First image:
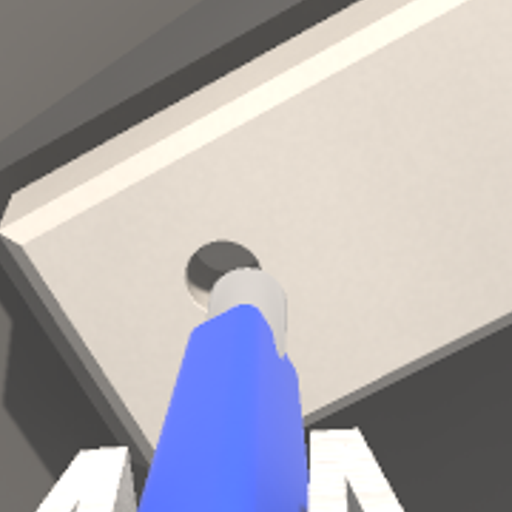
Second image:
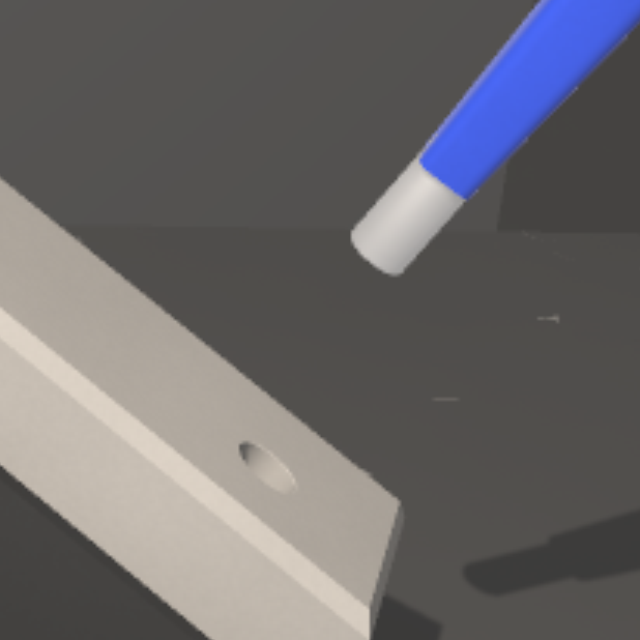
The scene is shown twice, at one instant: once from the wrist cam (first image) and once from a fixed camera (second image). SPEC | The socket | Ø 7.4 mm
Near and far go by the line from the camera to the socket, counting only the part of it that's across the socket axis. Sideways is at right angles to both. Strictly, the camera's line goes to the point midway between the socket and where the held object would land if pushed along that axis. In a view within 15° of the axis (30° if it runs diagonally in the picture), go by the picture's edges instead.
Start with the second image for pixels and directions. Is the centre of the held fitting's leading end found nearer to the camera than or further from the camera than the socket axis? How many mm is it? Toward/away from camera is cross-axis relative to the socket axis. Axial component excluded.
Nearer, 6.6 mm

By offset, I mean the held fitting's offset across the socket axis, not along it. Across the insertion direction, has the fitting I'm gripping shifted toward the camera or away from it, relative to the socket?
It has shifted toward the camera.

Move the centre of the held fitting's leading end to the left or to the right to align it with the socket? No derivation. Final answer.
Right
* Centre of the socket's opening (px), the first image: (223,278)
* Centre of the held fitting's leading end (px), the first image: (247,303)
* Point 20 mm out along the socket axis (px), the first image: (214,359)
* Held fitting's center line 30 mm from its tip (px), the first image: (235,465)
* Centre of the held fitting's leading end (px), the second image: (374,254)
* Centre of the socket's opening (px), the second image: (268,467)
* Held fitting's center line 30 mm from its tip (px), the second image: (564,37)
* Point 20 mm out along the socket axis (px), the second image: (384,336)
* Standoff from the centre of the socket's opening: 28.4 mm
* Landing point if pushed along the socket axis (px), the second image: (207,445)
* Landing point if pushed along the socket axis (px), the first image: (256,193)

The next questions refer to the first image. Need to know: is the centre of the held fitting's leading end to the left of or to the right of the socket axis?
Right

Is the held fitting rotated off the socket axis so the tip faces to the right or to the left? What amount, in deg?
0°
